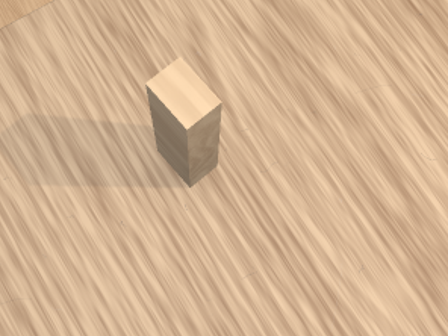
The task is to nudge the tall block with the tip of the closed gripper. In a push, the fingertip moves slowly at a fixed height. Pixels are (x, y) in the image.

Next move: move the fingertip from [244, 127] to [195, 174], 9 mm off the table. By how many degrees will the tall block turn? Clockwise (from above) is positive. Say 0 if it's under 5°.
44
